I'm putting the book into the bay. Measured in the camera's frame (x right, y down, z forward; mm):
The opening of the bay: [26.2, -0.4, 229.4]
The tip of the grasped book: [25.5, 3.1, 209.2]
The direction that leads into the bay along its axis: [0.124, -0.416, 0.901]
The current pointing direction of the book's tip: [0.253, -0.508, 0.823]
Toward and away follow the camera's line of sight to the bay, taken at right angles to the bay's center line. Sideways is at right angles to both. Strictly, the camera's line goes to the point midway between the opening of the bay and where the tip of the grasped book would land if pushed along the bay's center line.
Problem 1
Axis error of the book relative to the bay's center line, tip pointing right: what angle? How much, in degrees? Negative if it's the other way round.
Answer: 8

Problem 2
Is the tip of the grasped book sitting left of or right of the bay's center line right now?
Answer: right

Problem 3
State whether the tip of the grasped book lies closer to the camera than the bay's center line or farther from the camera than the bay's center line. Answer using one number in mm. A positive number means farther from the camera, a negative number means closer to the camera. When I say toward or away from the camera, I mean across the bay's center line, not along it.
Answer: -5.3

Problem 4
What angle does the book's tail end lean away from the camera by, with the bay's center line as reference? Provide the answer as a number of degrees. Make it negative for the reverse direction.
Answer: 7
